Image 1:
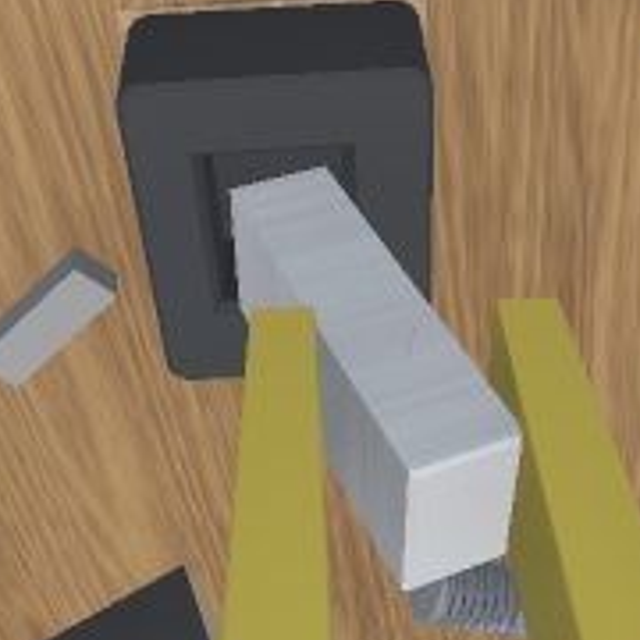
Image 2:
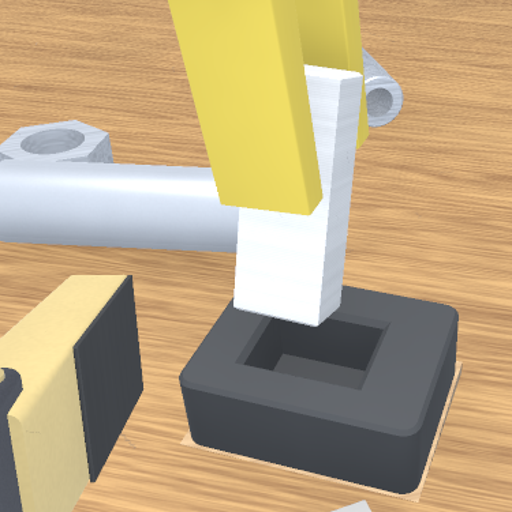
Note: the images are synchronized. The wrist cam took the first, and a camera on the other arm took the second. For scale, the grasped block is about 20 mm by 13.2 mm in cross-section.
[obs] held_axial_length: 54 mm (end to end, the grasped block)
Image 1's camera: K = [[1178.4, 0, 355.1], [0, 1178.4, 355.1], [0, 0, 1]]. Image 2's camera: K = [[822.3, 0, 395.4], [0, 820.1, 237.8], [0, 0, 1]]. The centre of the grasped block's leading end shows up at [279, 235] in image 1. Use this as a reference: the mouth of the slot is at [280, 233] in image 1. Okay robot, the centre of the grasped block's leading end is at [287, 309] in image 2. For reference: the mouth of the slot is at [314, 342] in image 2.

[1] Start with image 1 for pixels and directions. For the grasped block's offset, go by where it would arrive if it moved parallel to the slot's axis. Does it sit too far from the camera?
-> No.
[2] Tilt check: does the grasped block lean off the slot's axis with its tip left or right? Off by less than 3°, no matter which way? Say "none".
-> Left
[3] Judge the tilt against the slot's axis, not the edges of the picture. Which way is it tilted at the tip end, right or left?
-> left
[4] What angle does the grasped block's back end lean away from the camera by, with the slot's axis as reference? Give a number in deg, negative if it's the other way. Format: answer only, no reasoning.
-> -1
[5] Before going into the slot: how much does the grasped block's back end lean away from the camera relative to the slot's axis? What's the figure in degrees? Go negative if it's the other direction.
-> -1
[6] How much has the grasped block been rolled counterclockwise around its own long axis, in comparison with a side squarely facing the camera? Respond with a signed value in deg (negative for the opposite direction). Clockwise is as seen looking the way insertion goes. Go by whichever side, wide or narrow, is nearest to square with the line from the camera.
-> -24
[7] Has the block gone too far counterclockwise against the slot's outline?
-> No
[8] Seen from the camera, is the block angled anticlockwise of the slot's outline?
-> No
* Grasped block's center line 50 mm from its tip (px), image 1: [448, 495]
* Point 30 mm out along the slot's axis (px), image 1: [284, 380]
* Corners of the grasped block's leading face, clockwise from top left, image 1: [233, 189], [317, 168], [320, 276], [242, 298]
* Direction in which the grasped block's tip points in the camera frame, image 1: [-0.41, -0.63, 0.66]
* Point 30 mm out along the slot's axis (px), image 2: [307, 235]
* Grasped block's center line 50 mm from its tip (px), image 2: [305, 85]
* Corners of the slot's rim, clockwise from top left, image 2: [277, 304], [383, 324], [356, 384], [242, 360]
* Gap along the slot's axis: 8.2 mm
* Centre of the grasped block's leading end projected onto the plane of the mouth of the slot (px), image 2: [290, 336]
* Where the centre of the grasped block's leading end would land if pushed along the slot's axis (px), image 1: [278, 199]
